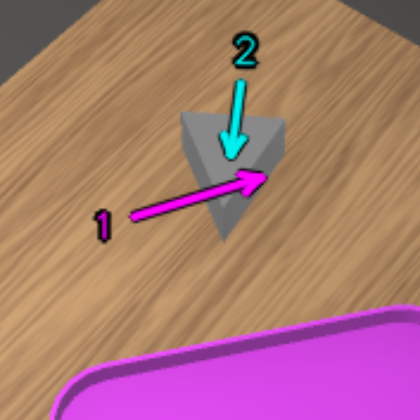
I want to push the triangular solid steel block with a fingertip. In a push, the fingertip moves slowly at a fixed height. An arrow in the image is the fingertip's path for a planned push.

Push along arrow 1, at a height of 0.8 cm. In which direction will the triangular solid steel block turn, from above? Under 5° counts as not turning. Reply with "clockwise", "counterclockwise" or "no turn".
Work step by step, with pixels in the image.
The push goes from (133, 216) to (261, 177).
In the image, it goes mostly right.
The center of mass is at (229, 163). Projected to the push's height, it's at (229, 171).
The push's line passes below the center of mass.
Pushing right, below the center of mass, turns it counterclockwise.
Answer: counterclockwise
